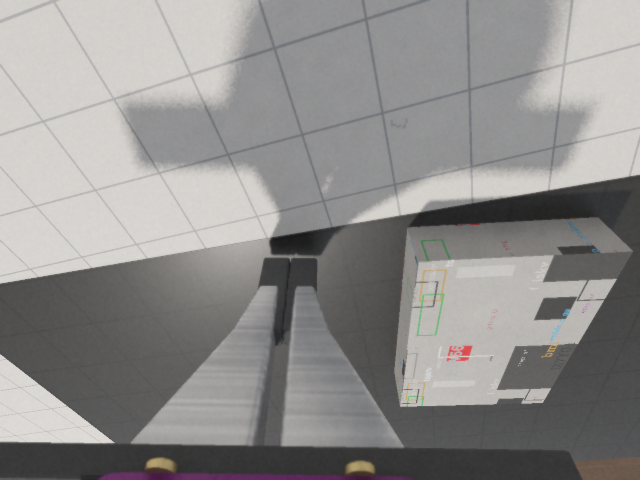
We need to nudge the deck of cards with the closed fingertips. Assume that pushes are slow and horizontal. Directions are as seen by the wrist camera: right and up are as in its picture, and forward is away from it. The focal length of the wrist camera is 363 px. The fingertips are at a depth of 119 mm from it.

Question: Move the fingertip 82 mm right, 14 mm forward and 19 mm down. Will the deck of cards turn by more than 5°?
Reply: Yes.

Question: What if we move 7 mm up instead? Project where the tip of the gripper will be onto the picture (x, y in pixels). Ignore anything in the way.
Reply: (290, 242)

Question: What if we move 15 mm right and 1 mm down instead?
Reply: (336, 266)
